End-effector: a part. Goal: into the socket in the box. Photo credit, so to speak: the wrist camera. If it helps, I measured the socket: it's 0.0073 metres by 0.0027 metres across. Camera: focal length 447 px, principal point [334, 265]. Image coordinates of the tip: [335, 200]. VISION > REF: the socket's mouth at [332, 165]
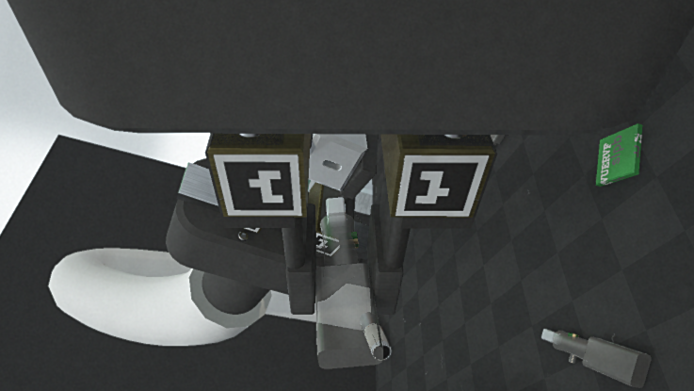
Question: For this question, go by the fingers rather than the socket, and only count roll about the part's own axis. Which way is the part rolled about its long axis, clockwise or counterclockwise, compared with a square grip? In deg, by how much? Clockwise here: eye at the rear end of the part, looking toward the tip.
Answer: counterclockwise, 4°

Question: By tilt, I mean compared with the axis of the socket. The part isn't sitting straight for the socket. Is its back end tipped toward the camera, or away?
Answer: Toward

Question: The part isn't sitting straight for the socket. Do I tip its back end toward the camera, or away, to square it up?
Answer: Away

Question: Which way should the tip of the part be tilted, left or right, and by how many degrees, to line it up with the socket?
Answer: Right, 2 degrees

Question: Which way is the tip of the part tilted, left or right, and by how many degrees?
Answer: Left, 2 degrees

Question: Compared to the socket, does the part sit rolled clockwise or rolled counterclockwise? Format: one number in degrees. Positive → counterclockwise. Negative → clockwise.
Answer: 29
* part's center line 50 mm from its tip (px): [345, 309]
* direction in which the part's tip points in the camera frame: [-0.06, -0.70, 0.71]
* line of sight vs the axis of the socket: 35°
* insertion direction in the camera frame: [-0.03, -0.74, 0.67]
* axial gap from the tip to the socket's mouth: 24 mm
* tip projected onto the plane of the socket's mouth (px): [333, 159]
